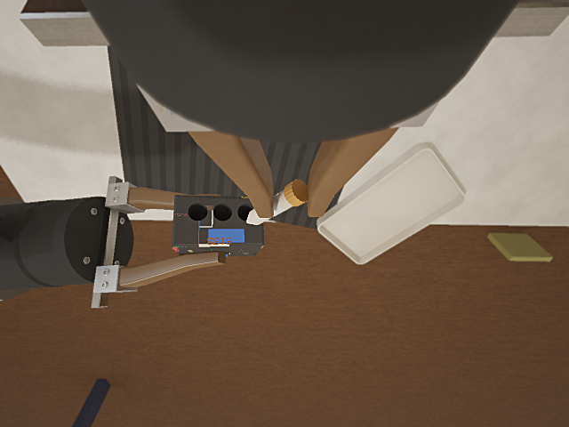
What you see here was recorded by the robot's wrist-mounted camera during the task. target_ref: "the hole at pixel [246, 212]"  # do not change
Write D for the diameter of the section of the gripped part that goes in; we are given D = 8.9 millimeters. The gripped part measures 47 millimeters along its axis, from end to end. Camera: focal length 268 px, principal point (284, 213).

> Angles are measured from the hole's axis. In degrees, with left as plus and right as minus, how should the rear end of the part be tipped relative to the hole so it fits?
+21.8°
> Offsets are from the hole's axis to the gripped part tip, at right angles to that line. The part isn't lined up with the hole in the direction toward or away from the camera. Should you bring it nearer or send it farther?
Farther
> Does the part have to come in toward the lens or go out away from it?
out
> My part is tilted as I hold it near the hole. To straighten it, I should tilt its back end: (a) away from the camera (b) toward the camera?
b
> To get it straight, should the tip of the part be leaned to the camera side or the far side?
Lean it 13.6° to the far side.
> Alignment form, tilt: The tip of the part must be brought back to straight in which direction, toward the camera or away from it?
The tip must be brought back 13.6° away from the camera.
